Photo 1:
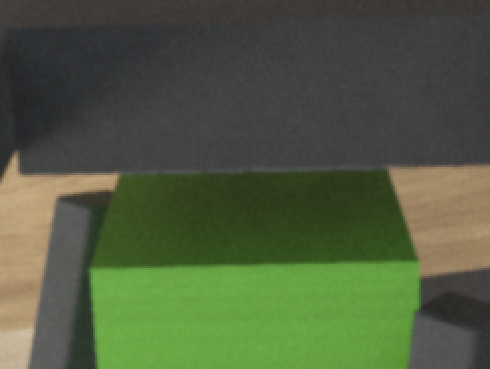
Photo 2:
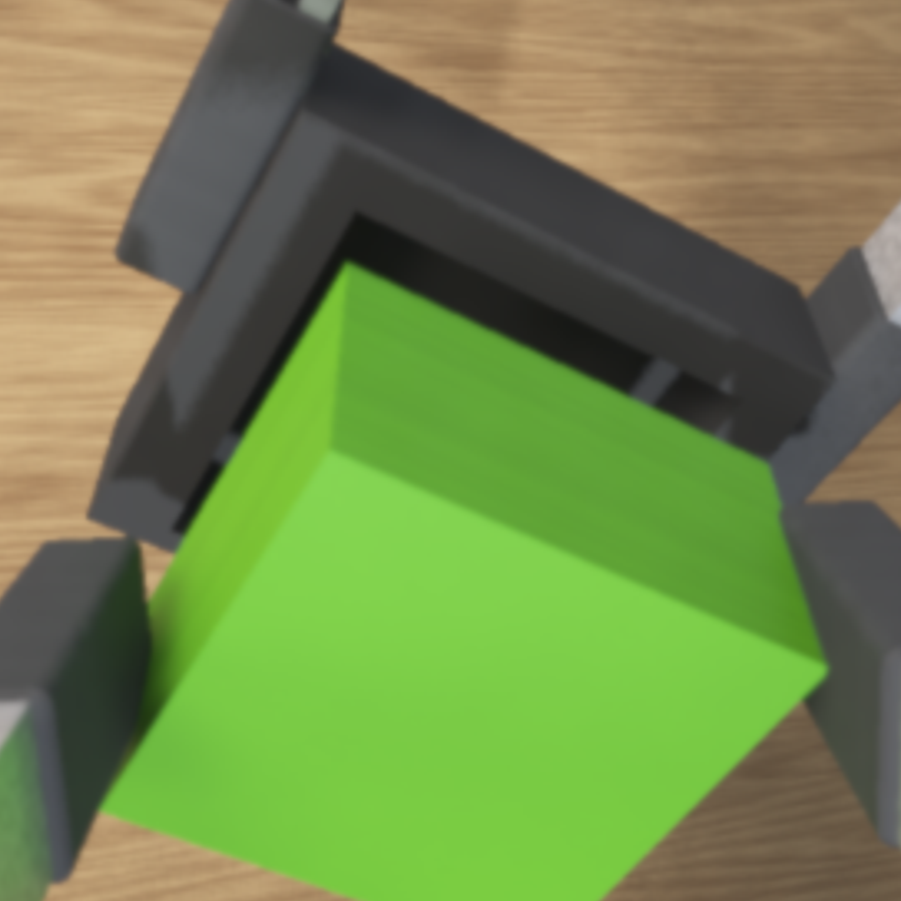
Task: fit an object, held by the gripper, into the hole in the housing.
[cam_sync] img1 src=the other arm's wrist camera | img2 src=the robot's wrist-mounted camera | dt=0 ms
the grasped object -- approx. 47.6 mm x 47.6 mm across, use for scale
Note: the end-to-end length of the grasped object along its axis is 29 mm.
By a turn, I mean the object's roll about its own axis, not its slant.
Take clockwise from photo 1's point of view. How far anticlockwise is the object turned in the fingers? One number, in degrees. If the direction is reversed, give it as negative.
32

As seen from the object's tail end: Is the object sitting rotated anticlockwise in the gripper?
no
